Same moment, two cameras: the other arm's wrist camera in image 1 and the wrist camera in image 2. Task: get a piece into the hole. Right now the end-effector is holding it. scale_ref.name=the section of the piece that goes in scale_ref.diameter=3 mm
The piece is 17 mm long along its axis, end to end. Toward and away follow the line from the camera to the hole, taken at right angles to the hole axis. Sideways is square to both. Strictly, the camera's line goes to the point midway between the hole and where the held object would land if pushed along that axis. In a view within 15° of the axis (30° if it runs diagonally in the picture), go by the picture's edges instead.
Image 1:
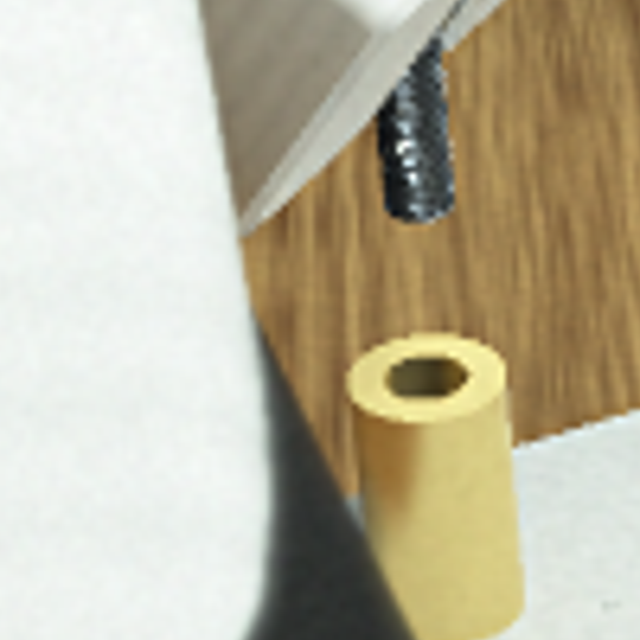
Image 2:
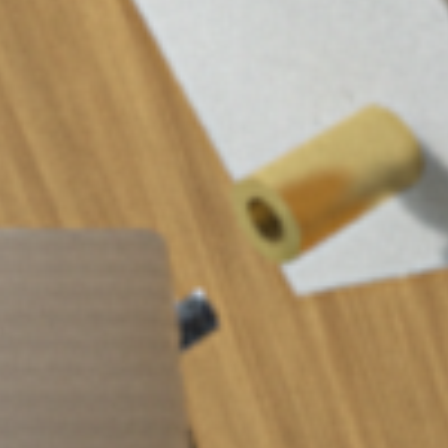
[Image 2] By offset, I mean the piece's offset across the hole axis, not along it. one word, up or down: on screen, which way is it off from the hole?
down

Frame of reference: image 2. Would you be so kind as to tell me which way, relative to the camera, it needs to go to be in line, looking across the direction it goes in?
Toward the camera

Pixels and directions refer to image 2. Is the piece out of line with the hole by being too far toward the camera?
No
